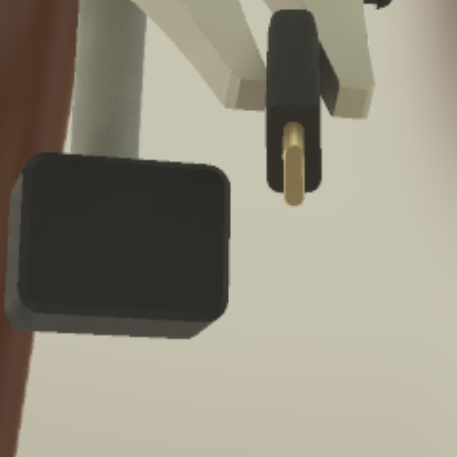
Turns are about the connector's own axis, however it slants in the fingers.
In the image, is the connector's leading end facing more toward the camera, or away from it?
Toward
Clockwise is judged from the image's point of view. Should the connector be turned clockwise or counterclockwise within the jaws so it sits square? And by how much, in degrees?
Clockwise, 11°
